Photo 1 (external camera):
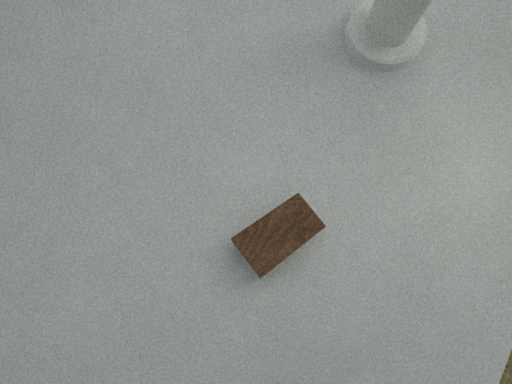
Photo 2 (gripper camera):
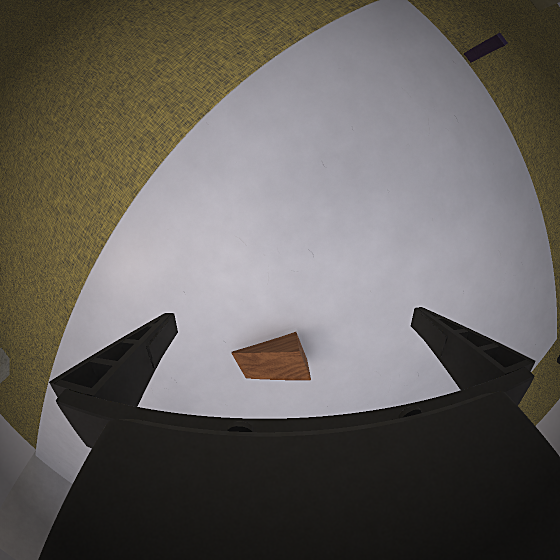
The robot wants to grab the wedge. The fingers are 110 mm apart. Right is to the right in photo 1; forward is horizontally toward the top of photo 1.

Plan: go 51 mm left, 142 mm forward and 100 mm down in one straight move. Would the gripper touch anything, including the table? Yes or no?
No
